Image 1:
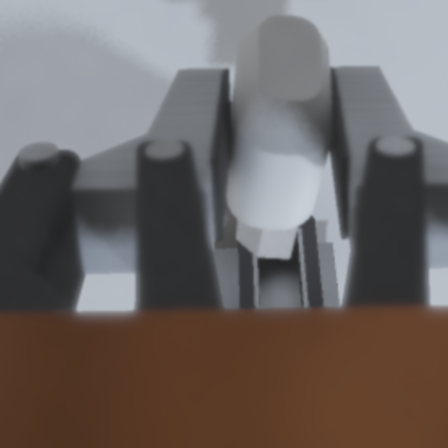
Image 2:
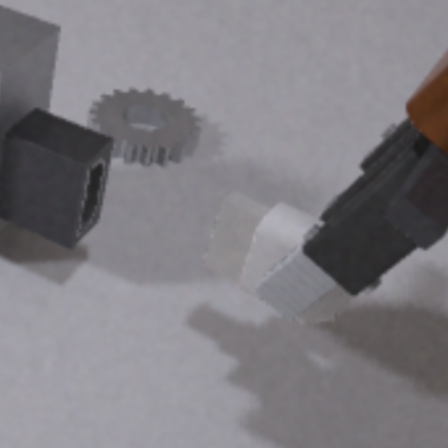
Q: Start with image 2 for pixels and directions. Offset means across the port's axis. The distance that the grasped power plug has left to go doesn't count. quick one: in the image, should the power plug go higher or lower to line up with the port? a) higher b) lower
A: b
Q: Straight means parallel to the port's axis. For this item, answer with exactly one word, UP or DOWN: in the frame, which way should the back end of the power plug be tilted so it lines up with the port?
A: UP
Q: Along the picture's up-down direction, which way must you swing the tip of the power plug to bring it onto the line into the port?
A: Downward
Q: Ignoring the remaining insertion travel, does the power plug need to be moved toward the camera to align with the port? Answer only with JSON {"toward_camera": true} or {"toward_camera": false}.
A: {"toward_camera": false}
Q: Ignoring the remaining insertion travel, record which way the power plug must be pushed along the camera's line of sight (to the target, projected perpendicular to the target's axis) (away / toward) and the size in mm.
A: Away, 0.9 mm
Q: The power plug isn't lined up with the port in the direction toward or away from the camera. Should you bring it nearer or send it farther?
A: Farther
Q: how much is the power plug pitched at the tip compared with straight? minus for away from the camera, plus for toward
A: -6°
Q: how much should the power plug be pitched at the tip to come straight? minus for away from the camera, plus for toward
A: +6°
